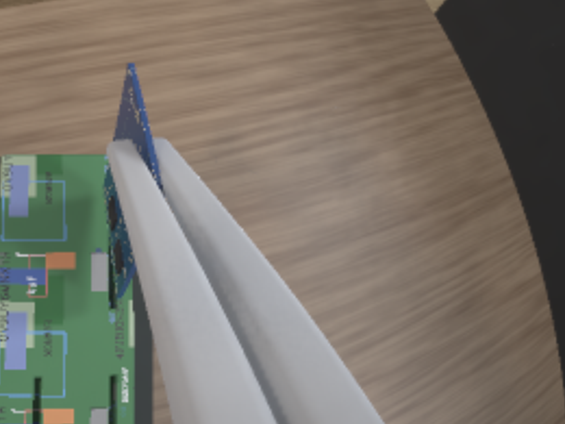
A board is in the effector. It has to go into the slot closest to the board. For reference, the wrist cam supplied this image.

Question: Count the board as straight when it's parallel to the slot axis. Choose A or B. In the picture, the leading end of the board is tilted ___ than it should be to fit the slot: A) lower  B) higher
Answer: A
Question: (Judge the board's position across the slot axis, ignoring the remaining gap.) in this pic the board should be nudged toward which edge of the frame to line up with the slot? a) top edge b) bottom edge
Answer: b
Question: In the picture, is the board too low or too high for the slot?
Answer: It's too high in the picture.
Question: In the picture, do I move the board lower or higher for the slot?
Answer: Move it lower in the picture.
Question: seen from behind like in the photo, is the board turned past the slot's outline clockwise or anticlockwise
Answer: anticlockwise
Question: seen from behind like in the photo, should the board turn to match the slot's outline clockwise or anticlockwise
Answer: clockwise
